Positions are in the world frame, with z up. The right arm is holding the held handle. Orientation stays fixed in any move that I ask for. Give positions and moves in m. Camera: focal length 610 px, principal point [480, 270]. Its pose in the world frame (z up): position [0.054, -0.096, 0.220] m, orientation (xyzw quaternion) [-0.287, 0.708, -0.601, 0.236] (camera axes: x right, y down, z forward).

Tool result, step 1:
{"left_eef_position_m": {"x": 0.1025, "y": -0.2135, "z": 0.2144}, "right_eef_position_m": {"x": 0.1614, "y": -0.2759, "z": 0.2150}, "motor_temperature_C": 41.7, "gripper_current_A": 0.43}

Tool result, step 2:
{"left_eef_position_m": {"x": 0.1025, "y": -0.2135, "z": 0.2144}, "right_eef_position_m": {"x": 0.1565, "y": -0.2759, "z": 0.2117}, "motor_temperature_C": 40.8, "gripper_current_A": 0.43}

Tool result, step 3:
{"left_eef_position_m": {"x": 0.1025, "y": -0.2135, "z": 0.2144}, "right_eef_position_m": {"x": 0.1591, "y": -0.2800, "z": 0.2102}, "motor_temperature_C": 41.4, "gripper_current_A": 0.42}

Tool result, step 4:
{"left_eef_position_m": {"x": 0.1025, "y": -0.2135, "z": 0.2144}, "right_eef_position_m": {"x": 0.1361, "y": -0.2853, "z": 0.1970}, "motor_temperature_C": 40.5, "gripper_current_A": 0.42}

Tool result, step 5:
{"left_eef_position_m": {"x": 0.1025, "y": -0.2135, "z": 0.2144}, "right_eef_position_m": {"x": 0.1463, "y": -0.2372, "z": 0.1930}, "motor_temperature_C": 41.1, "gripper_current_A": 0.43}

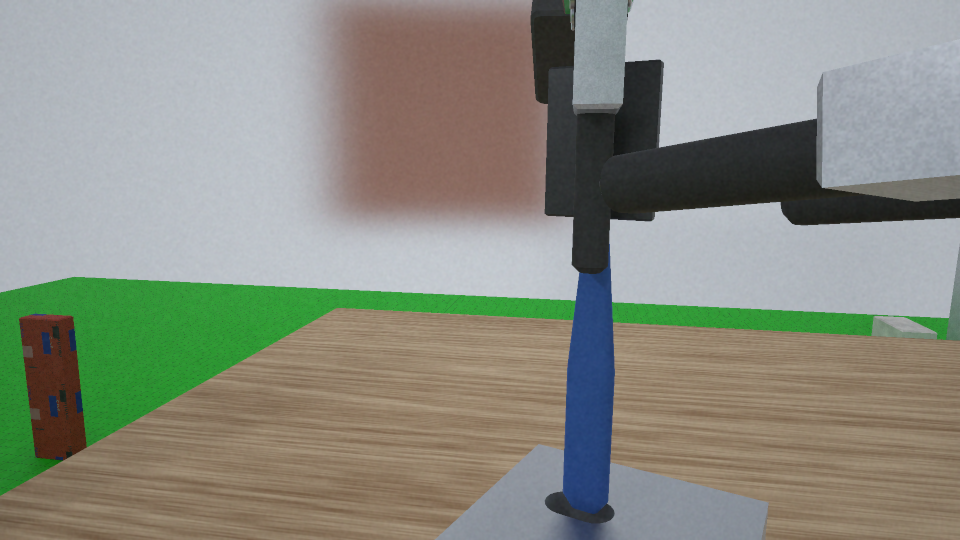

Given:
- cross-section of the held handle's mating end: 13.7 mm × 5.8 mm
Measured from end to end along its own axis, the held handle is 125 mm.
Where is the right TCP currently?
{"x": 0.1463, "y": -0.2372, "z": 0.1930}

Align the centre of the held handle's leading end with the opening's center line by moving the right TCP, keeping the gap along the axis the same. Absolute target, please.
{"x": 0.1480, "y": -0.2369, "z": 0.1930}
